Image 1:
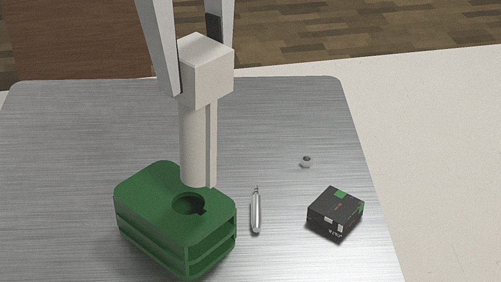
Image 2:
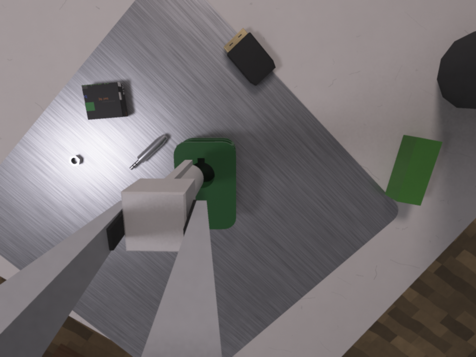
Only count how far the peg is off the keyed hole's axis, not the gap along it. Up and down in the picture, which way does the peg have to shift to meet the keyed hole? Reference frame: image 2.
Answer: Down
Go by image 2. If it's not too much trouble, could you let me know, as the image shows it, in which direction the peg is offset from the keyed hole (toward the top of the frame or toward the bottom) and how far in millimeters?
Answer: Toward the top of the frame, 2.2 mm
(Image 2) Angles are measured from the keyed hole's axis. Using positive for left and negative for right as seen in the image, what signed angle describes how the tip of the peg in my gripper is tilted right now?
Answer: -2°
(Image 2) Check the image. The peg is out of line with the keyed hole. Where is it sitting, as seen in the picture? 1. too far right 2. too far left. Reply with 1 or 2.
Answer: 2
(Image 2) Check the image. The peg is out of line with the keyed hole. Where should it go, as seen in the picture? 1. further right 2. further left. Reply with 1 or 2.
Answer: 1
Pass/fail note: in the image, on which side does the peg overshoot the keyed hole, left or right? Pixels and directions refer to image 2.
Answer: Left
